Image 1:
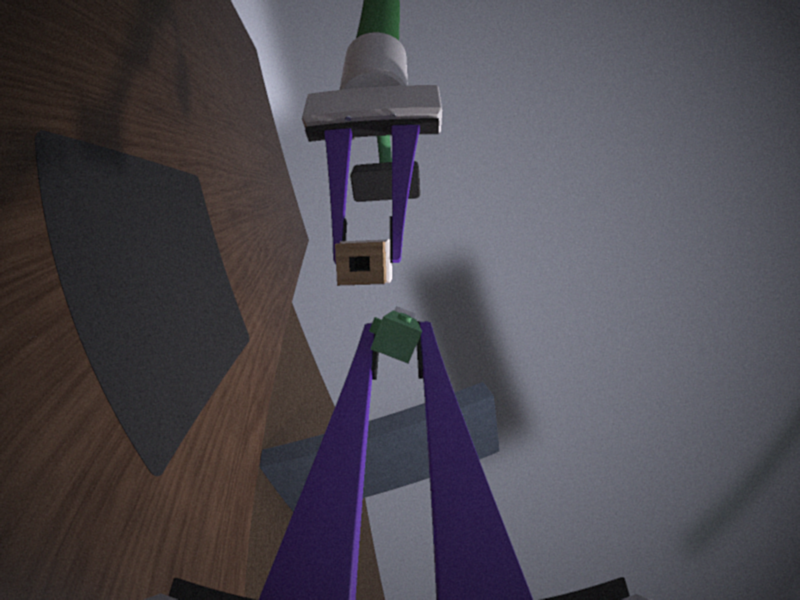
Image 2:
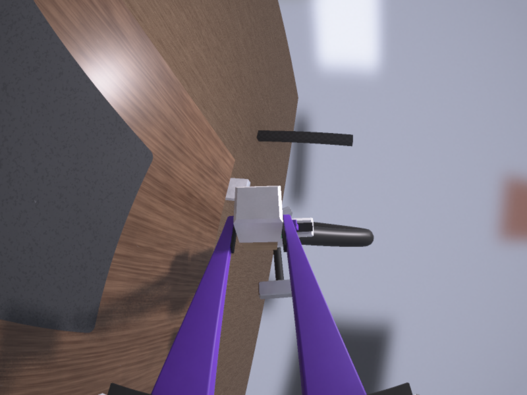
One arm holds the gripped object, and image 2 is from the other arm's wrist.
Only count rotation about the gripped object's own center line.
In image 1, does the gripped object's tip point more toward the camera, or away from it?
away

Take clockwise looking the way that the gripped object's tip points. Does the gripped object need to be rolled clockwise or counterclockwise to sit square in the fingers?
counterclockwise

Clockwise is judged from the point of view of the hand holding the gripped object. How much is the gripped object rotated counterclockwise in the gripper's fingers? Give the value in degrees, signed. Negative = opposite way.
-23
